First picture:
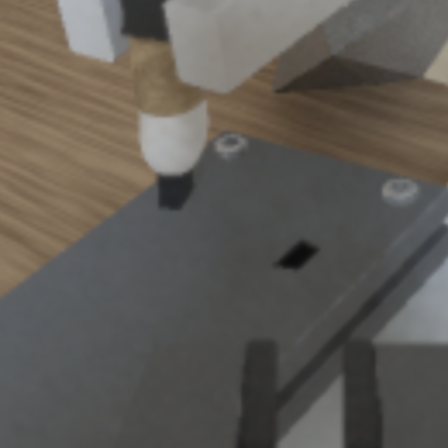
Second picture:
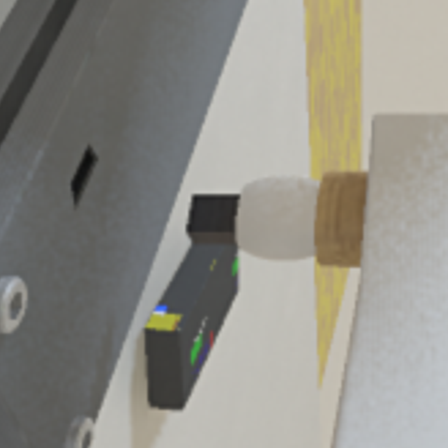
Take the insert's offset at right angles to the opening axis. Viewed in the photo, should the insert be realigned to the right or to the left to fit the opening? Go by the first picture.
Right

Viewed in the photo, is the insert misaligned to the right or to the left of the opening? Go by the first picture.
Left

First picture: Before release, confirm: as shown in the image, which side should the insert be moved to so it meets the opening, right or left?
Right

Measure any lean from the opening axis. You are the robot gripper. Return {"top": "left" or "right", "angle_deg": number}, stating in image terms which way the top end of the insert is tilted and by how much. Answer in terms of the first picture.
{"top": "right", "angle_deg": 4}

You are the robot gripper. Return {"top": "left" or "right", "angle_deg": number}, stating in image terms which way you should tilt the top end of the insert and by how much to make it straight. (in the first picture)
{"top": "left", "angle_deg": 4}

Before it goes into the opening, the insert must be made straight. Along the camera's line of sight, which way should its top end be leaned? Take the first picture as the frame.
Away from the camera

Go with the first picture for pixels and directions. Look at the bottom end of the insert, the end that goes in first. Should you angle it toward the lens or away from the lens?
toward

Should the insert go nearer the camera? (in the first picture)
Yes

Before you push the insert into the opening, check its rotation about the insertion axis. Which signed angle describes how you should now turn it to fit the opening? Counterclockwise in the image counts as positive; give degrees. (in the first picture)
-17°
